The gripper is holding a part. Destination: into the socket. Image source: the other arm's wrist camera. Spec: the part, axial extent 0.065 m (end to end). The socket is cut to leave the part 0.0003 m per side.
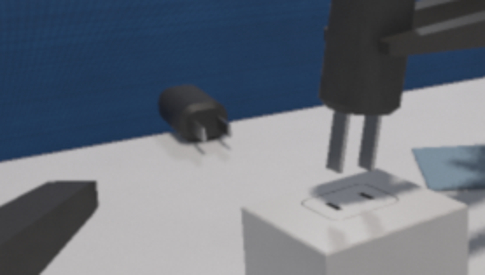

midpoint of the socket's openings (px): (350, 201)
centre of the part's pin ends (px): (350, 170)
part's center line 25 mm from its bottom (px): (361, 89)
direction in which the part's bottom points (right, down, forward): [-0.15, 0.98, 0.15]
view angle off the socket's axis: 68.2 degrees
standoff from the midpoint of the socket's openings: 10.2 mm
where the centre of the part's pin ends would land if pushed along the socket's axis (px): (351, 201)
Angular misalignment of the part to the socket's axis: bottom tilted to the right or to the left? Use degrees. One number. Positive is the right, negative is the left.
-9.5
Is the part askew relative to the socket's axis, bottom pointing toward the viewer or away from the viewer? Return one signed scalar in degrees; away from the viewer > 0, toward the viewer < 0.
-6.6
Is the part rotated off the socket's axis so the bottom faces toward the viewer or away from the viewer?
toward
